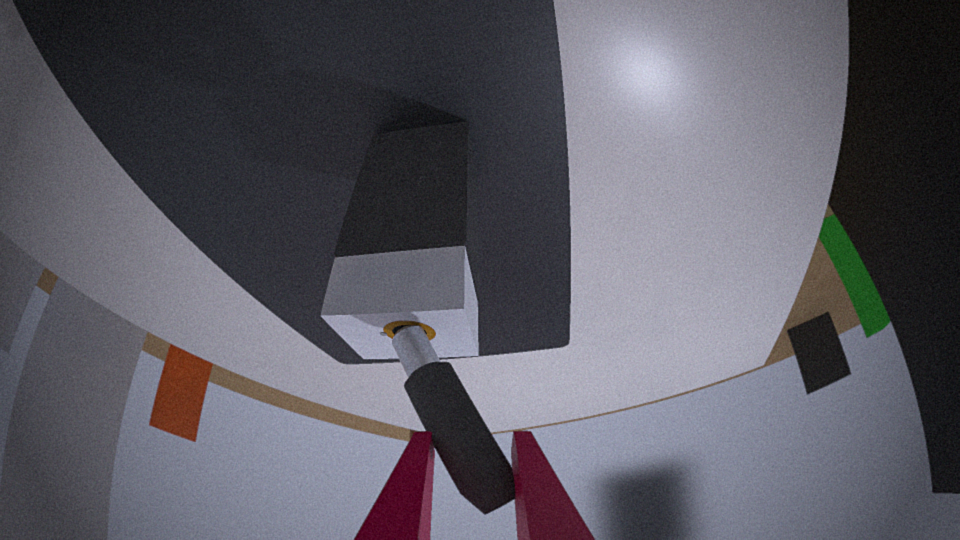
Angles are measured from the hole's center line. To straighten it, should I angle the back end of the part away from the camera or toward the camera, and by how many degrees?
Away from the camera, 8 degrees
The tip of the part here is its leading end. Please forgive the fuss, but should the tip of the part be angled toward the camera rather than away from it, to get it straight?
Yes
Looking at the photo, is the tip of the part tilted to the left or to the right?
To the left.
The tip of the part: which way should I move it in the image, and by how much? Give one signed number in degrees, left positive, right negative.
-27°
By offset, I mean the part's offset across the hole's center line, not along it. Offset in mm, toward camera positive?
3 mm
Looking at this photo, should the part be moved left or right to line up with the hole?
It should be moved right.
